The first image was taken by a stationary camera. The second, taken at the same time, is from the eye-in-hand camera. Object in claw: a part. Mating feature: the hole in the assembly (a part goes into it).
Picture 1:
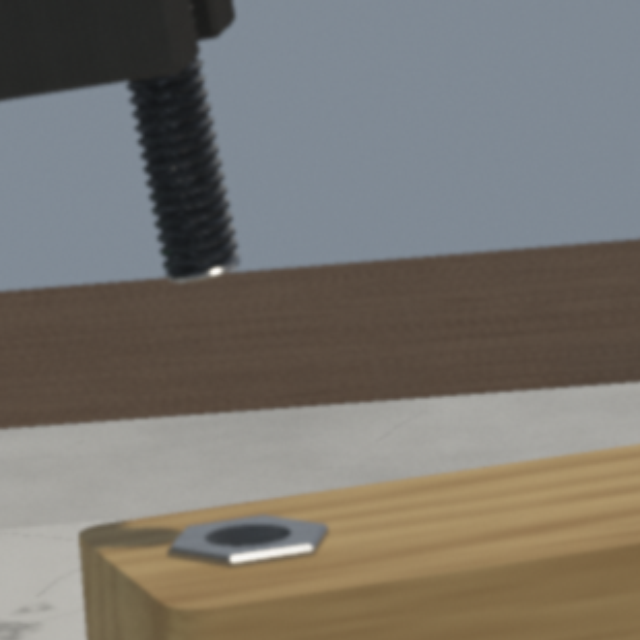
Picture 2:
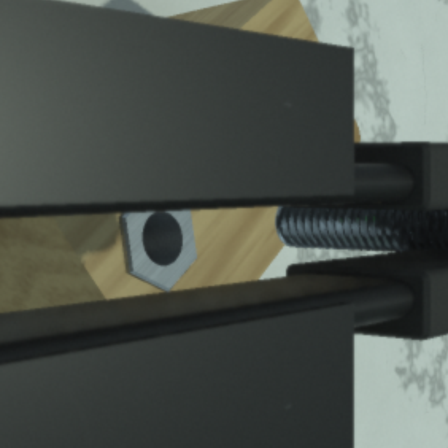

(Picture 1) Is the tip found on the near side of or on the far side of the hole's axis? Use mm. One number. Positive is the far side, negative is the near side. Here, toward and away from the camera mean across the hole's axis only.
+1.0
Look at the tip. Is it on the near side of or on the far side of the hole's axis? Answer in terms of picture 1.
Far side
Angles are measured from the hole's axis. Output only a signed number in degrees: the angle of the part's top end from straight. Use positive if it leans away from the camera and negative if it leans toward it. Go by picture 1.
-5
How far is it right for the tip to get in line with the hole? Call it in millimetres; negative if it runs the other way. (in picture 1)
+2.7
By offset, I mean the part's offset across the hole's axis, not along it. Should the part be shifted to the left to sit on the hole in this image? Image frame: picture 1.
No
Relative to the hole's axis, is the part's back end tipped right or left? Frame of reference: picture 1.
Left
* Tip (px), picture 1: (203, 270)
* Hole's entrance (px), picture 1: (247, 535)
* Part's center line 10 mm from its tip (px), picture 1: (184, 175)
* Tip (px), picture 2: (292, 220)
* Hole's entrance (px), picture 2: (163, 238)
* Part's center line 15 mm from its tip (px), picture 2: (373, 223)
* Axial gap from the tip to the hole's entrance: 27.5 mm
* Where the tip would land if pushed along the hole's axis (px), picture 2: (149, 237)
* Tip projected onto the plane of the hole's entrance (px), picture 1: (221, 534)
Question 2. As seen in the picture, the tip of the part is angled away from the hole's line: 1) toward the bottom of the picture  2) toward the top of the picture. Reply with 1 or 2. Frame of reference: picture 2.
2
